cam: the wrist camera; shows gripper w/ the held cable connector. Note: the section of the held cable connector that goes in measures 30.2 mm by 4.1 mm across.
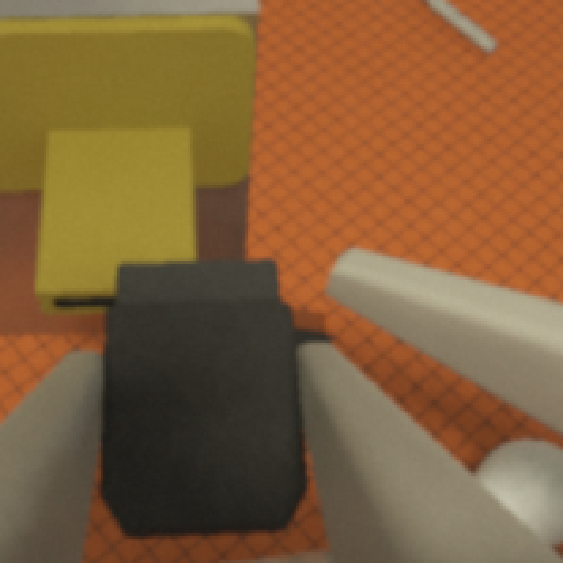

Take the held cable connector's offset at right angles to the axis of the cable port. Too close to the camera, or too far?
Too close.

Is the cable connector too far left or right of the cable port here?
right

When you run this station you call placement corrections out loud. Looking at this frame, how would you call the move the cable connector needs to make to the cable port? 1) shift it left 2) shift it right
1
